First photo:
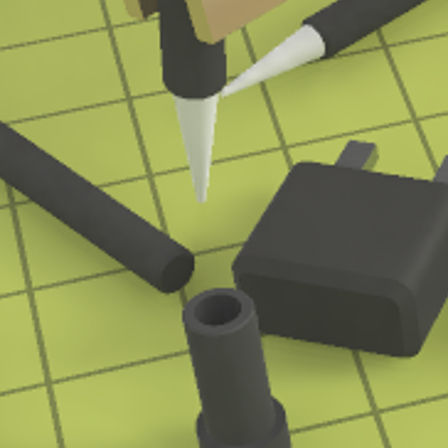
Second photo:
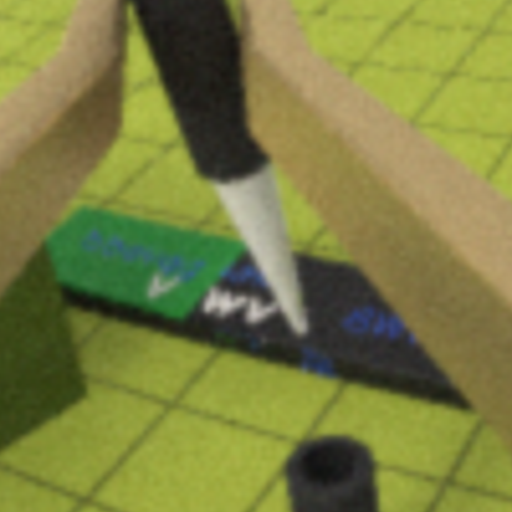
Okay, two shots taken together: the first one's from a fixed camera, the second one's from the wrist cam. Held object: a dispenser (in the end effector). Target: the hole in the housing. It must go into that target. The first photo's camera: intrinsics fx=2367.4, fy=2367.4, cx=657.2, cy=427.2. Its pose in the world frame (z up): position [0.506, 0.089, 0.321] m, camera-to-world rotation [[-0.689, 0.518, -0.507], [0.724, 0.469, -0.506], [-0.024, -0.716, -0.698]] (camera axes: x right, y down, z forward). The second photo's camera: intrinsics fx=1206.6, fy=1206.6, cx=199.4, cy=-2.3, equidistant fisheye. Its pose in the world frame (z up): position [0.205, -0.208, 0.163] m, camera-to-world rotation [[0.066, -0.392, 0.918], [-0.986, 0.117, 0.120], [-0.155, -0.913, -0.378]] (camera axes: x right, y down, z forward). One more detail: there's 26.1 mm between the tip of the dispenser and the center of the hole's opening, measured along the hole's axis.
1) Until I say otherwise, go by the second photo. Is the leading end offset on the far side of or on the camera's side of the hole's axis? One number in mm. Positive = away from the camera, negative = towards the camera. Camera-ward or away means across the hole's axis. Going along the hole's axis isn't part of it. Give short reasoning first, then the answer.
The second photo: leading end at (302,330), hole at (329,463)
The first photo: leading end at (201,199), hole at (217,309)
Let g be the gap along the axis, d the offset away from the second photo's camera, and s the offset to the right in the second photo
s ≈ -1.2 mm
In the second photo it looks 18.1 mm out along the axis: 0.71 g + 0.71 d = 18.1
In the first photo it looks 19.4 mm out along the axis: 0.76 g - 0.38 d + 0.52 s = 19.4
Solving: g = 26.1 mm, d = -0.6 mm
Answer: -0.6
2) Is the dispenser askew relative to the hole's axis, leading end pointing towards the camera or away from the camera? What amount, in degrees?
0 degrees
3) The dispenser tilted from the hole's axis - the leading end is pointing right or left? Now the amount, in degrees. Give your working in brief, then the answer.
Leading end at (302,330)
30 mm back along its center line: (232,144)
If it were straight, that would be at (273,135)
The difference has a component of 42.5 px left
At about 8.37 px/mm, that's 42.5 / 8.37 = 5.1 mm
Its rear end leans asin(5.1 / 30) = 10° that way, so its leading end points right
Answer: 10 degrees right
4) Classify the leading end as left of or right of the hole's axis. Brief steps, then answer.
Leading end at (302,330), hole at (329,463)
Gap along the axis ≈ 26.1 mm
Pushed straight in, it lands at (321,467)
Its miss has a component of 8.3 px left
Scale that way ≈ 6.93 px/mm
Offset = 8.3 / 6.93 = 1.2 mm
Answer: left
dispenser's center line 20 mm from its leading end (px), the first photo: (196,115)
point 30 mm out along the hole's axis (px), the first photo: (191,180)
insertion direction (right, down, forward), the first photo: [0.02, 0.72, 0.70]
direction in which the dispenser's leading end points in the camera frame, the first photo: [-0.11, 0.63, 0.77]
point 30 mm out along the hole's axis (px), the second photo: (307,303)
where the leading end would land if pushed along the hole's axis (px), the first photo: (224,311)
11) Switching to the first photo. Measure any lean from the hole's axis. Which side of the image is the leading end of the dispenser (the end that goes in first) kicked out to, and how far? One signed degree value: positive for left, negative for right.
6°
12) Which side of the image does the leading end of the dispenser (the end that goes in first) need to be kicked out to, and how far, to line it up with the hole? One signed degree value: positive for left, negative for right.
-6°
